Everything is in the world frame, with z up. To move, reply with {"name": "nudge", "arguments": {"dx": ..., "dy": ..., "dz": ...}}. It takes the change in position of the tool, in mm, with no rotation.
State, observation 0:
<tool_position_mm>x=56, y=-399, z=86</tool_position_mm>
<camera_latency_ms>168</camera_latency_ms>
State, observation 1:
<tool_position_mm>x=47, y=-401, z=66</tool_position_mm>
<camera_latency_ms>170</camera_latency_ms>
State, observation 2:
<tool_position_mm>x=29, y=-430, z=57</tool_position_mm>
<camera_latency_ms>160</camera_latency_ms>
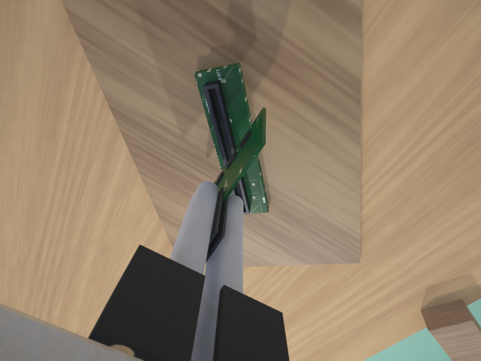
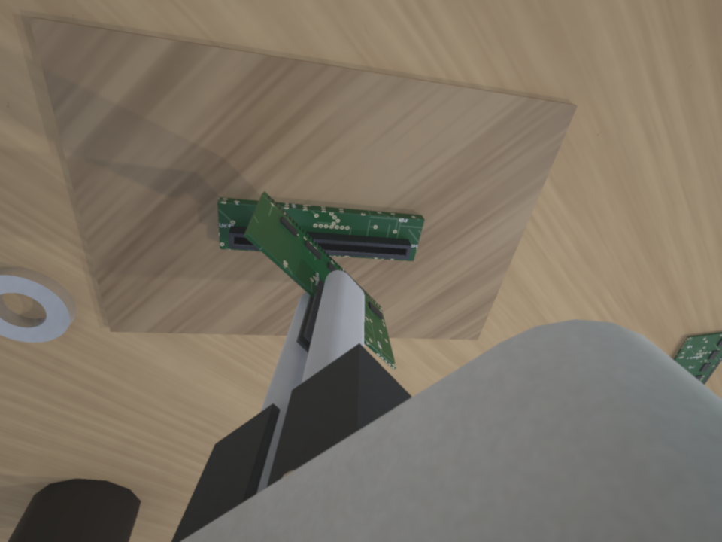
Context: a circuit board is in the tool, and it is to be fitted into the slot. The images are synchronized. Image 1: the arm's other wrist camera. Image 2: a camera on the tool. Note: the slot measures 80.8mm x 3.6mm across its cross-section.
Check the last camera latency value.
160 ms
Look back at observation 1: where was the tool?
x=47, y=-401, z=66
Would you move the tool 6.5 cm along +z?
{"name": "nudge", "arguments": {"dx": 0, "dy": 0, "dz": 65}}
